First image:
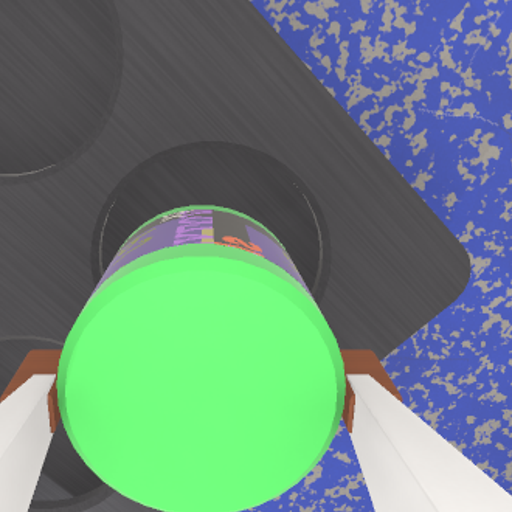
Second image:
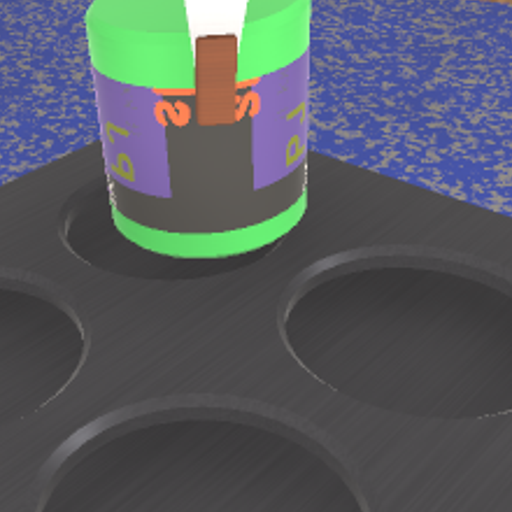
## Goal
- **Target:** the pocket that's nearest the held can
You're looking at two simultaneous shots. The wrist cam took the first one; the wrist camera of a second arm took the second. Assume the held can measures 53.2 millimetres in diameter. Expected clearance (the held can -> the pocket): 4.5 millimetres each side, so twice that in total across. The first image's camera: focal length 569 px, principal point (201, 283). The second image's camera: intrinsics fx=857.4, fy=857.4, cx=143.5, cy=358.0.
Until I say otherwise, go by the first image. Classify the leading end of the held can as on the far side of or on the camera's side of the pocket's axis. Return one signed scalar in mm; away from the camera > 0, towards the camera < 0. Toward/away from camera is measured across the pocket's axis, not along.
+9.4

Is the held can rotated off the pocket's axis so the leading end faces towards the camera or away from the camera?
away

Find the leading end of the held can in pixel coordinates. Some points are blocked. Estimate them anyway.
(202, 299)

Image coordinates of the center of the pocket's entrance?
(210, 264)

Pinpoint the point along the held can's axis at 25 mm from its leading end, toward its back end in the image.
(201, 333)

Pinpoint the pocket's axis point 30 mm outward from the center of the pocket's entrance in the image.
(213, 305)

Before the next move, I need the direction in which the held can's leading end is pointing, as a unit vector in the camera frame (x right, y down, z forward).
[0.01, -0.30, 0.96]

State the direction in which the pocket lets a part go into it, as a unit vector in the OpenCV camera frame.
[0.00, -0.34, 0.94]

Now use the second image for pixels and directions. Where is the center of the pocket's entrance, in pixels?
(174, 214)

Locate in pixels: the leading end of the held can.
(208, 209)

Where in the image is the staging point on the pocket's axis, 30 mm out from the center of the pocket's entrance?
(171, 112)

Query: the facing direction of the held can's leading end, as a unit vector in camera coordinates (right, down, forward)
[0.10, 0.77, 0.63]

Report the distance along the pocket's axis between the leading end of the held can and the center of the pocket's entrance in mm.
2.1 mm

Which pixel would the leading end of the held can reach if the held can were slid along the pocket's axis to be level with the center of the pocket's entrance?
(208, 216)

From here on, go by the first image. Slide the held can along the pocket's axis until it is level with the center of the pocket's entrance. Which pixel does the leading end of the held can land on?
(202, 296)

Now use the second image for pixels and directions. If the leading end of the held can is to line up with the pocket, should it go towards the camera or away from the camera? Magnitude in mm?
1.8 mm away
